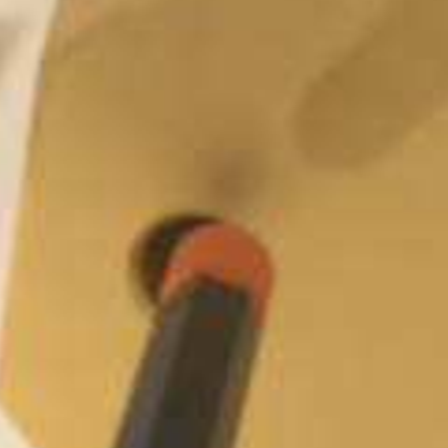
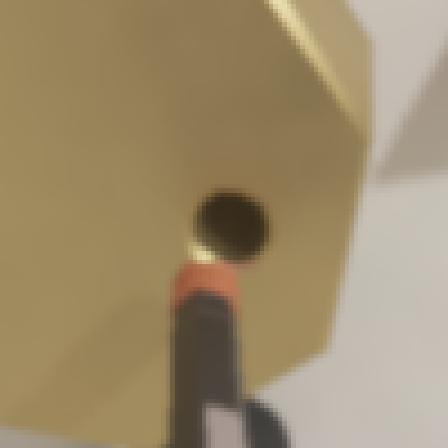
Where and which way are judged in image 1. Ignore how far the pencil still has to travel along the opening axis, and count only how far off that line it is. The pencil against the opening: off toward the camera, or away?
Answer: toward the camera
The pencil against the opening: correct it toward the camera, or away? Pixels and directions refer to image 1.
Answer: away
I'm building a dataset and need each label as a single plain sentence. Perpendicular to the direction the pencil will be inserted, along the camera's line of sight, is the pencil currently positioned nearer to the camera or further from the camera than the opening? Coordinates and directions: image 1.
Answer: It is positioned nearer to the camera.
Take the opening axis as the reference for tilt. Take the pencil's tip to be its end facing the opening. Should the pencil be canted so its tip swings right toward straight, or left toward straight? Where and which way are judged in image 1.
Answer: Left
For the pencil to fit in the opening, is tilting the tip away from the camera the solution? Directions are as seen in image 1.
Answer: Yes
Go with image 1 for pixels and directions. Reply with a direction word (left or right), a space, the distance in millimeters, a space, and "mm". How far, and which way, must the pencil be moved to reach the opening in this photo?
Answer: left 2.8 mm
